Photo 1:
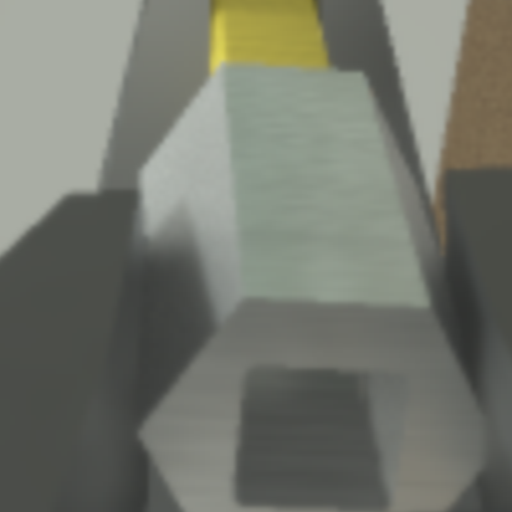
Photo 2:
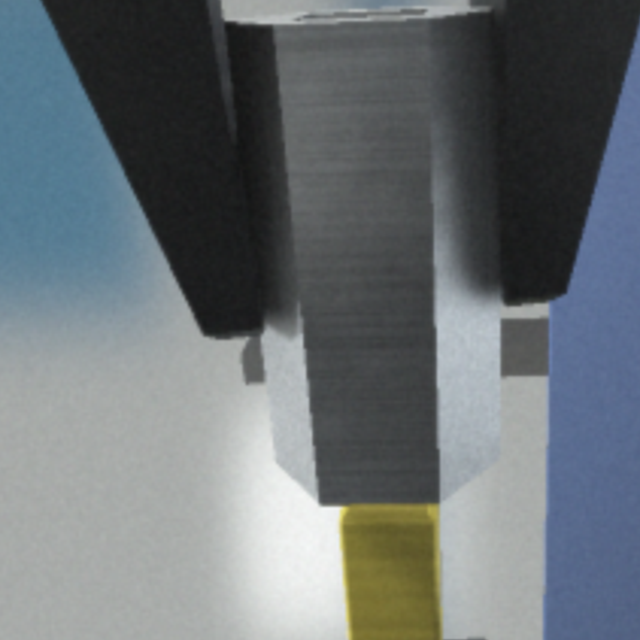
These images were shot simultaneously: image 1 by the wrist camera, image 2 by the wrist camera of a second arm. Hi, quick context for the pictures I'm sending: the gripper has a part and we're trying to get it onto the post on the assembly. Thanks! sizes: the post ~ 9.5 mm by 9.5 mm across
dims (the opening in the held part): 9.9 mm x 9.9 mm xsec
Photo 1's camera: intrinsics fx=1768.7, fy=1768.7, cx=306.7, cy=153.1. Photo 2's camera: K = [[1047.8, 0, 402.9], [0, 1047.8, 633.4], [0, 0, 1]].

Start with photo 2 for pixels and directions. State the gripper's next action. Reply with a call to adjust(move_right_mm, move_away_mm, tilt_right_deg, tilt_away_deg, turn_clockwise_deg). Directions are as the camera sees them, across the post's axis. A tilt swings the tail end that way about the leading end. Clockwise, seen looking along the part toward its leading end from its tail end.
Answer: adjust(0.1, 0.0, 0, 0, 0)
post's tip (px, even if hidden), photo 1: (278, 160)
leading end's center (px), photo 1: (280, 177)
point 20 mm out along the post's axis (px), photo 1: (296, 276)
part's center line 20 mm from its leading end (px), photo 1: (298, 298)
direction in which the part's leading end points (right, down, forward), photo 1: [-0.08, -0.41, 0.91]
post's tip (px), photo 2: (389, 493)
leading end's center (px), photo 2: (386, 463)
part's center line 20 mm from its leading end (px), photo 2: (375, 250)
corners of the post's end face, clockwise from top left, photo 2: (353, 477), (430, 476), (428, 511), (345, 512)
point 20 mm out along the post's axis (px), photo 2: (377, 288)
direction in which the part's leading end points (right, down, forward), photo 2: [0.04, 0.84, 0.54]
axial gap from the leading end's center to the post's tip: 3 mm
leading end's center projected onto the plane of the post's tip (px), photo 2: (388, 493)
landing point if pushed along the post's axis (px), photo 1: (277, 160)
